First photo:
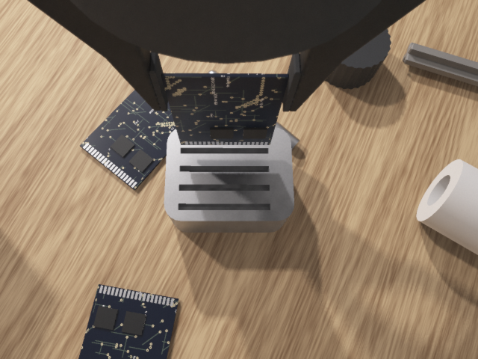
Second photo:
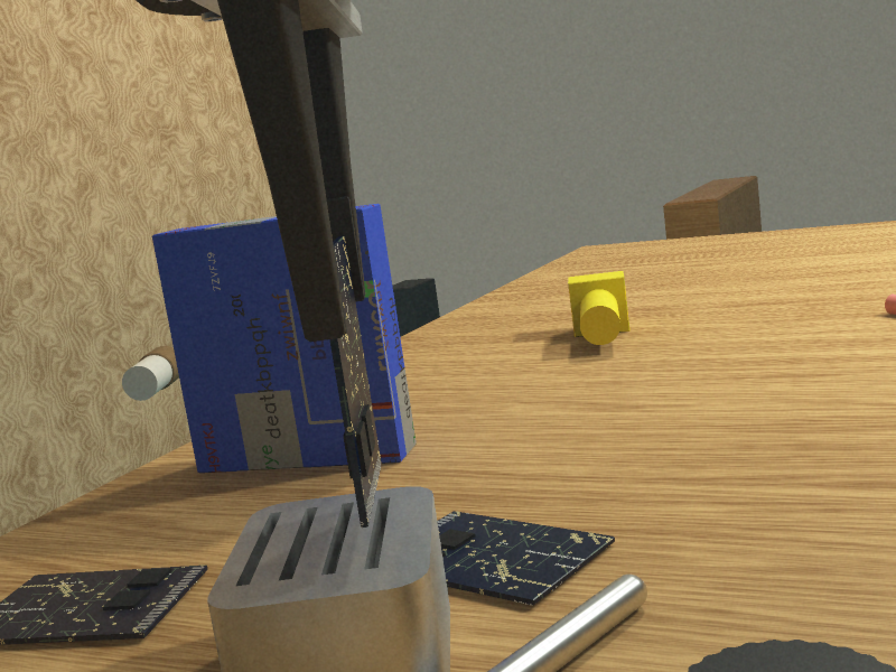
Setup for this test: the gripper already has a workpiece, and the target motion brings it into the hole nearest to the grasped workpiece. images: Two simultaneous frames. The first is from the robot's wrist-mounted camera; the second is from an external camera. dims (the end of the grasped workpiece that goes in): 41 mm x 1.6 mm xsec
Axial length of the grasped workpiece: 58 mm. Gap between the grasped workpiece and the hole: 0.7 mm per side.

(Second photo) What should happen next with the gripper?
It's lined up and straight, so slide it straight in.
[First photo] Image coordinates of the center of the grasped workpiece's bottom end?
(225, 143)
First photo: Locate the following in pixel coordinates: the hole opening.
(224, 150)
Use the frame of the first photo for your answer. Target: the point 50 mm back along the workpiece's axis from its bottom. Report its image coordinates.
(225, 87)
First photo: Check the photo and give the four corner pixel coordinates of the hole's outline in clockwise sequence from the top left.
(180, 147), (268, 148), (268, 153), (180, 153)
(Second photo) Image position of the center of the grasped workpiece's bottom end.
(372, 494)
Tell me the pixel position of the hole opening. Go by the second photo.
(378, 530)
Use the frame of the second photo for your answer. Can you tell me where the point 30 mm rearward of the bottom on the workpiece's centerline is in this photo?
(351, 367)
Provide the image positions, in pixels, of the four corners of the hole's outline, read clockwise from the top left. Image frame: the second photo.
(378, 499), (390, 497), (378, 567), (364, 569)
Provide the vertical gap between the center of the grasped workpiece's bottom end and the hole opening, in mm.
9 mm
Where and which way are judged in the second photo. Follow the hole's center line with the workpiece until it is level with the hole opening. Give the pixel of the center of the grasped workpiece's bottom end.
(378, 531)
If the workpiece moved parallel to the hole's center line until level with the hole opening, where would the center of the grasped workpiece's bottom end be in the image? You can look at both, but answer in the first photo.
(225, 150)
